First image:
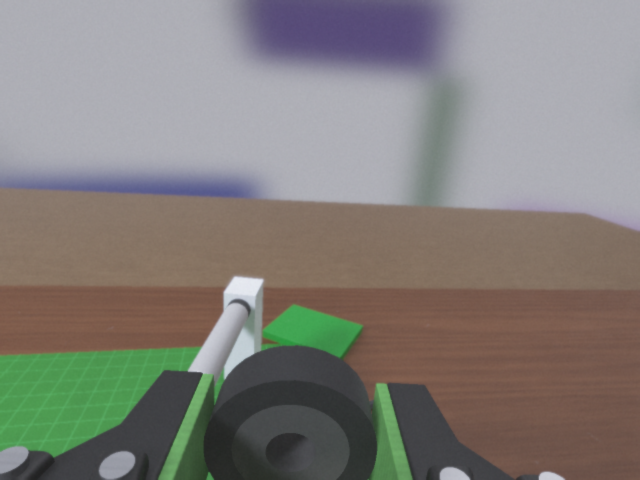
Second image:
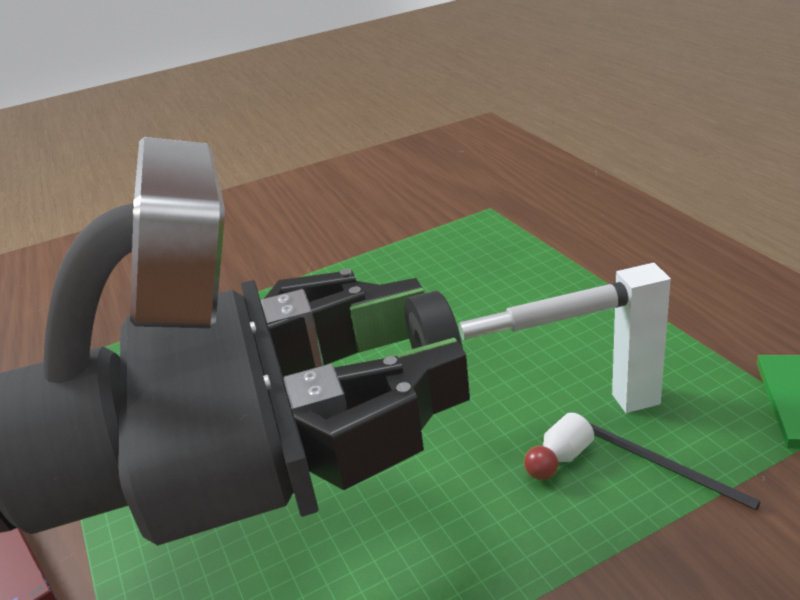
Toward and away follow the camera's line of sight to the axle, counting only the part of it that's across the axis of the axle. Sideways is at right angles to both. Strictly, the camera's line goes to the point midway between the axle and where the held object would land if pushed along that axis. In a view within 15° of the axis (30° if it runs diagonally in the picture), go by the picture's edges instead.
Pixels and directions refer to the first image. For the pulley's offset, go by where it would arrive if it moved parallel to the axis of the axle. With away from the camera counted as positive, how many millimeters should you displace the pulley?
36 mm
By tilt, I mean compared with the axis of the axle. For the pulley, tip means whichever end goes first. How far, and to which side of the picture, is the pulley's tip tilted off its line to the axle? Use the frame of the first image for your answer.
4° to the left
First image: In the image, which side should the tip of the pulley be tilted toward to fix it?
Right
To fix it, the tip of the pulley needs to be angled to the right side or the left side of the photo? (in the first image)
It needs to be angled to the right side.
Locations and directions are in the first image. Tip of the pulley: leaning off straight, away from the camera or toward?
Away
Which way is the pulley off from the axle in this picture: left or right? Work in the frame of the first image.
right
